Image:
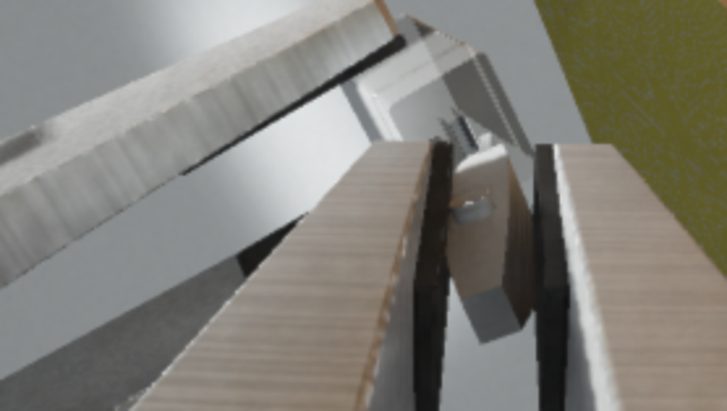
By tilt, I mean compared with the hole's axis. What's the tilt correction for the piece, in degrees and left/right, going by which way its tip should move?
20° left
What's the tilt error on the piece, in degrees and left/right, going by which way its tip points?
20° right
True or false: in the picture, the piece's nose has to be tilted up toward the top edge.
False
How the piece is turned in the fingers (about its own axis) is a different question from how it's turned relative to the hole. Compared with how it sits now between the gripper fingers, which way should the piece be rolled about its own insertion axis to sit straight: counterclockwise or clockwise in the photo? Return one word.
clockwise
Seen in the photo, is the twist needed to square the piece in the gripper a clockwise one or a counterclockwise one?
It's a clockwise twist.
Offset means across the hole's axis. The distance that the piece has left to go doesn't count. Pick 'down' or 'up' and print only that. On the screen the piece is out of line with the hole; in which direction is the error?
up
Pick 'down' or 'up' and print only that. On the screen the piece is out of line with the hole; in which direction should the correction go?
down
